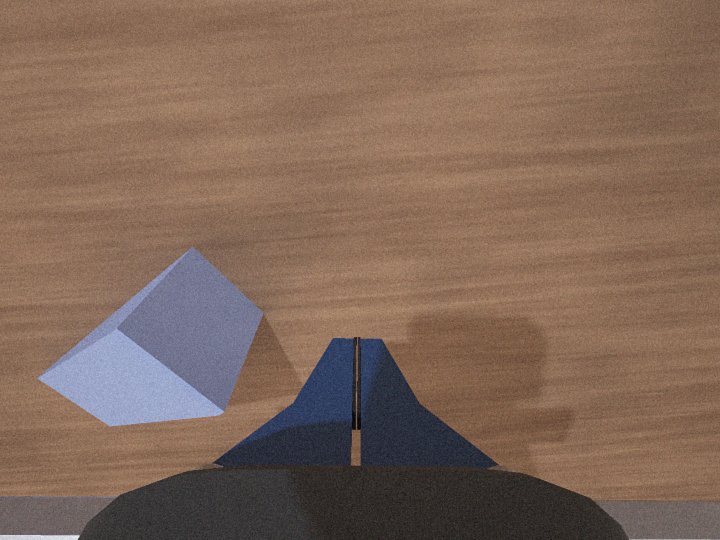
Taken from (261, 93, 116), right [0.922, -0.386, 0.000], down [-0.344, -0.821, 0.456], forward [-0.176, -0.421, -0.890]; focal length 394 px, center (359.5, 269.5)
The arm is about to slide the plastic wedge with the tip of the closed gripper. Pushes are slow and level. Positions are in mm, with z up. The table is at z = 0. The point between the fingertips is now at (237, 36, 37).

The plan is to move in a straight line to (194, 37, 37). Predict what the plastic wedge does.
It slides along with almost no turn.

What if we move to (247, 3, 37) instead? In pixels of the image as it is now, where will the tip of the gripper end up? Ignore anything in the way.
(434, 422)

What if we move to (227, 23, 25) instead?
(343, 362)
